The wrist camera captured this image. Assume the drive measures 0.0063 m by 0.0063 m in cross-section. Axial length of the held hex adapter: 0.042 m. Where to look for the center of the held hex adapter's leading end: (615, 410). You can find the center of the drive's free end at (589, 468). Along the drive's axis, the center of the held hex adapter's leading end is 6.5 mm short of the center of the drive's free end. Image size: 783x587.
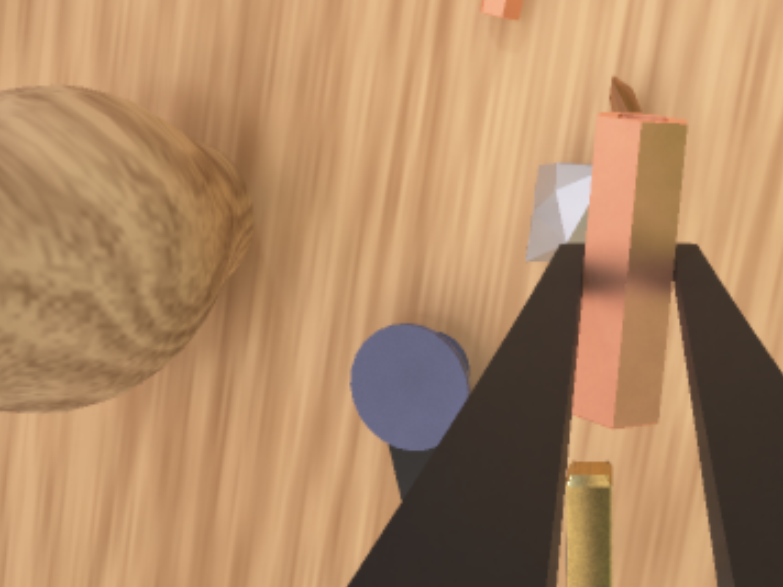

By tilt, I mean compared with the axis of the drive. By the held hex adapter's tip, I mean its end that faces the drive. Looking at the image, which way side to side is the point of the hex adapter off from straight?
Left
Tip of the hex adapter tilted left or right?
Left
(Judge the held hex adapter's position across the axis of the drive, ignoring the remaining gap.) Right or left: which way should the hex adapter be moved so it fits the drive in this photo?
left
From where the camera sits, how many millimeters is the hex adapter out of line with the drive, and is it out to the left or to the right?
3.7 mm, to the right
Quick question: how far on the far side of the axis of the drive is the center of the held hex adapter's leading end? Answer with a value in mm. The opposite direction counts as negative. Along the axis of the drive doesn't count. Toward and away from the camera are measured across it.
4.4
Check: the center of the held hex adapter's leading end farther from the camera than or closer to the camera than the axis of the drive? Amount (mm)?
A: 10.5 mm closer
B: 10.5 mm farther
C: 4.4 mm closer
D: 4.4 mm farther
D
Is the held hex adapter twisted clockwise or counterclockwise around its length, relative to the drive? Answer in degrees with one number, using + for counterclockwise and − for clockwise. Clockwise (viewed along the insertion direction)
-3
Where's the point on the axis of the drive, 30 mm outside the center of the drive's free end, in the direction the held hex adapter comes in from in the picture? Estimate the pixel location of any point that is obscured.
(589, 255)
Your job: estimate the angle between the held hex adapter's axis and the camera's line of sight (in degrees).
68
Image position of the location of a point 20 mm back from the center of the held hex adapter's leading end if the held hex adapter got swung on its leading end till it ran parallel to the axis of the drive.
(615, 272)
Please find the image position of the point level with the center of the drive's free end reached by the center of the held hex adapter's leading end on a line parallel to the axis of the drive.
(615, 453)
